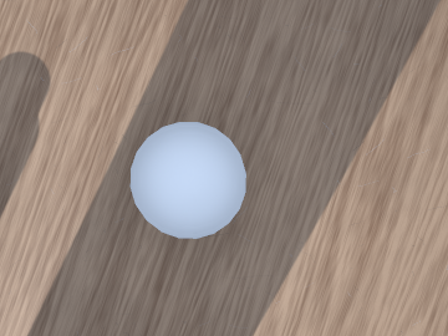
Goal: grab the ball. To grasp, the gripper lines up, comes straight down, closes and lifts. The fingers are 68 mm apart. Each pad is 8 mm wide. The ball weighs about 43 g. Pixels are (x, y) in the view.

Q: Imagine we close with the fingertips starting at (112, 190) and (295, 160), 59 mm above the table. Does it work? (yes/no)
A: no
